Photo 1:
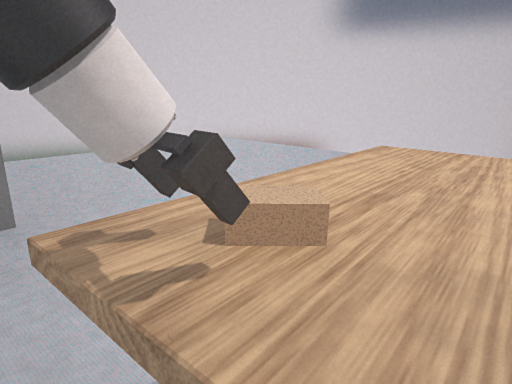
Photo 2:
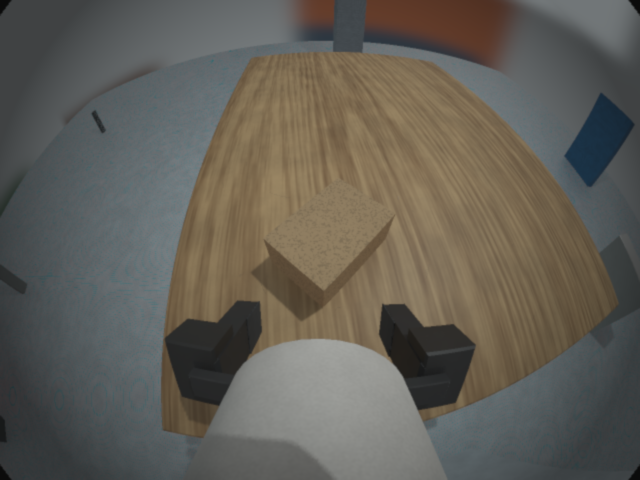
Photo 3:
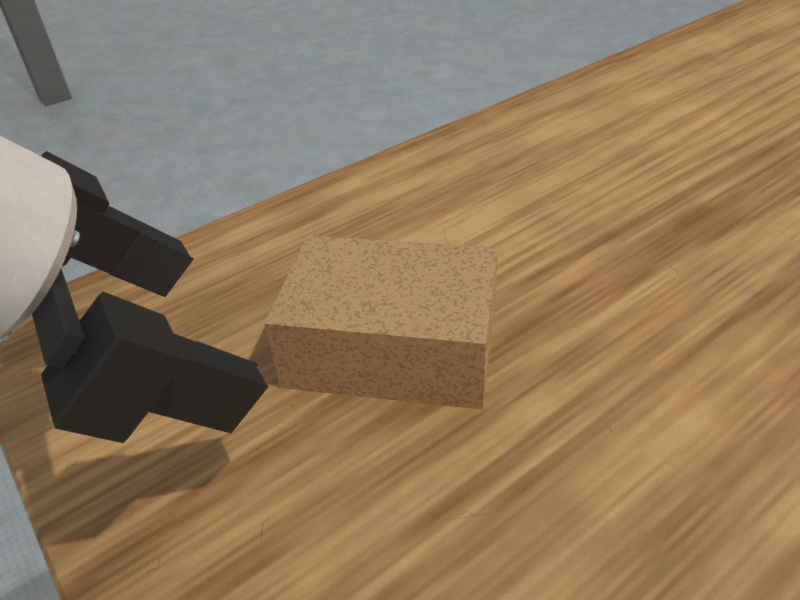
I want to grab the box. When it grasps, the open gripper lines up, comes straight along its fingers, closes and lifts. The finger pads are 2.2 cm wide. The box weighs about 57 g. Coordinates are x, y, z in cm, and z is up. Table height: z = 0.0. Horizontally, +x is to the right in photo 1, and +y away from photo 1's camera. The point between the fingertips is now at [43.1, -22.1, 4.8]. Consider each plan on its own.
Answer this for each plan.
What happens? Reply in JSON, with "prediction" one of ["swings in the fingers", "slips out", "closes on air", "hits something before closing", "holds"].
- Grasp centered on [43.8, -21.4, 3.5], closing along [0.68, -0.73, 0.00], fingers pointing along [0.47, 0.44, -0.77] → {"prediction": "closes on air"}
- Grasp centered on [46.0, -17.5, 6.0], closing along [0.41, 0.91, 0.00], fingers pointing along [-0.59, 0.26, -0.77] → {"prediction": "closes on air"}
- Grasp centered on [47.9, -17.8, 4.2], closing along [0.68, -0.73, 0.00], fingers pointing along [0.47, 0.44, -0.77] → {"prediction": "hits something before closing"}
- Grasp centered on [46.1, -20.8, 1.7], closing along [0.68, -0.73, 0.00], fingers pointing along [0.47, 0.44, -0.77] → {"prediction": "slips out"}
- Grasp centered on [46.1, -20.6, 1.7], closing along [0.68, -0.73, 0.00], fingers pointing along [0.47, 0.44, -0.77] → {"prediction": "slips out"}
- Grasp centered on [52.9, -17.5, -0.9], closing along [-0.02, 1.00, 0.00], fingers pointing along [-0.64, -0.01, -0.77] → {"prediction": "hits something before closing"}
